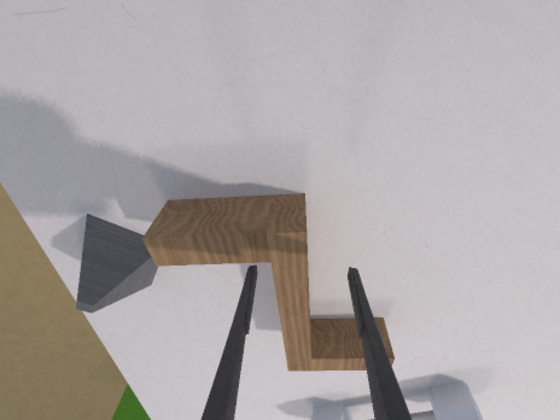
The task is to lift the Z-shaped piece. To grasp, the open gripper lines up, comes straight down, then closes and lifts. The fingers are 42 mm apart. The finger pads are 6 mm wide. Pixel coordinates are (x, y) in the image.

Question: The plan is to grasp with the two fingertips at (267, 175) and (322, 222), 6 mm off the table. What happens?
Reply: It slips out as the fingers close.
